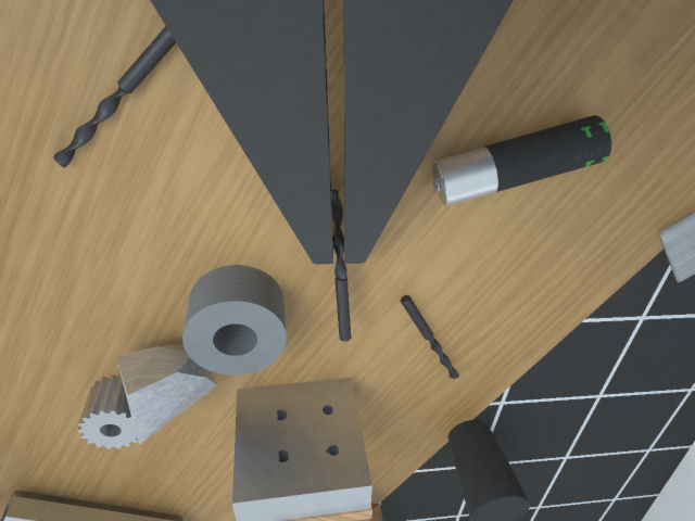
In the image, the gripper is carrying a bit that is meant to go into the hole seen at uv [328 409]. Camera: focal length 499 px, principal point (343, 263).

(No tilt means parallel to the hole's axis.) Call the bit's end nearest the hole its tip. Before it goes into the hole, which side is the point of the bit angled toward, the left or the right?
It's angled toward the right.

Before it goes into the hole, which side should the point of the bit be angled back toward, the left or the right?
It should be angled back toward the left.

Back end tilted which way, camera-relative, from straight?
Away from the camera.

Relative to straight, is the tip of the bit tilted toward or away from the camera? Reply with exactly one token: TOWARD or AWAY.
TOWARD

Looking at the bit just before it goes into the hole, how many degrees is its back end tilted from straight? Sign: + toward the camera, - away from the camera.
-11°

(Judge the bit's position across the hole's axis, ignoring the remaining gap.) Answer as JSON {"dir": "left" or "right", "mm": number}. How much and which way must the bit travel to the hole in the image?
{"dir": "left", "mm": 6.3}
